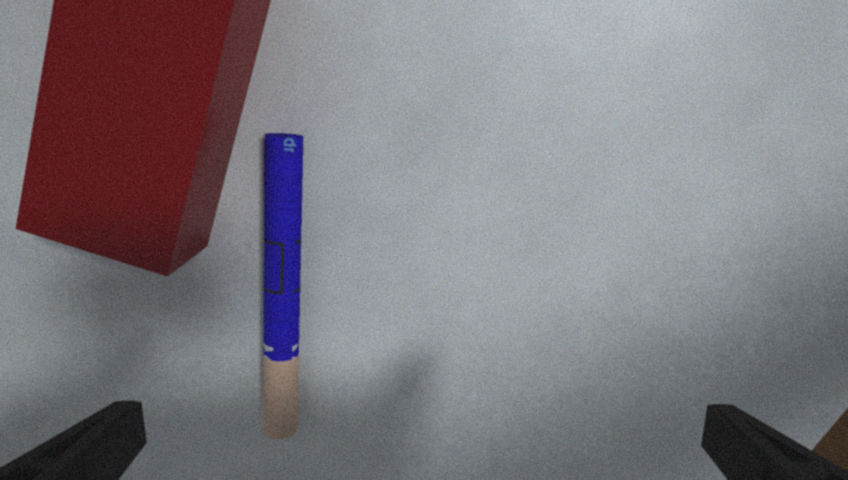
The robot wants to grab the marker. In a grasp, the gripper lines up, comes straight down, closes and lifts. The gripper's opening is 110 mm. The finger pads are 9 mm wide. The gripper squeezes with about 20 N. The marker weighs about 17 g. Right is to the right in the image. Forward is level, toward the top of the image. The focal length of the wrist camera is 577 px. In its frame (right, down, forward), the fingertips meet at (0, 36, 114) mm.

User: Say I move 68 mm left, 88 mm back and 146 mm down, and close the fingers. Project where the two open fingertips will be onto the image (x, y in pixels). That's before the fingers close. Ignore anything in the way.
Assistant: (167, 413) and (396, 414)

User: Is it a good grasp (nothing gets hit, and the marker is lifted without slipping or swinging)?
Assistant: Yes

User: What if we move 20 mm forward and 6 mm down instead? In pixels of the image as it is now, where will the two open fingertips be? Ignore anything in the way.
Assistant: (144, 314) and (699, 318)

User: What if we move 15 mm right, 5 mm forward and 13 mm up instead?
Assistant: (190, 439) and (827, 442)
